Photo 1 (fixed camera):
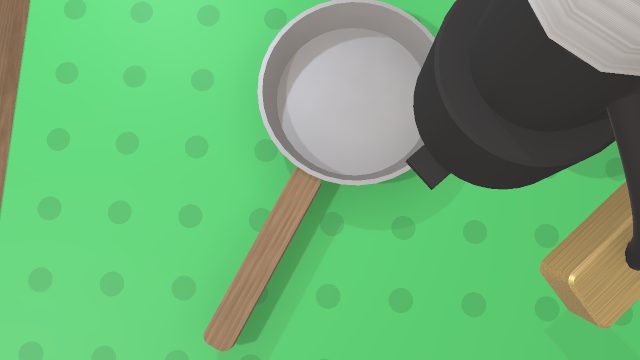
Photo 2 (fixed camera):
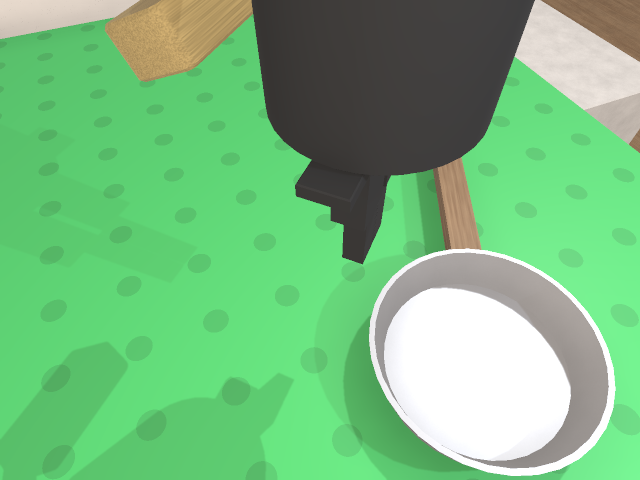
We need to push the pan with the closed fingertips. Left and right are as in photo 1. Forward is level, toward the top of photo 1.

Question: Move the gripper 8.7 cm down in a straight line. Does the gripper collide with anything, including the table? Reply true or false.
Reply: false
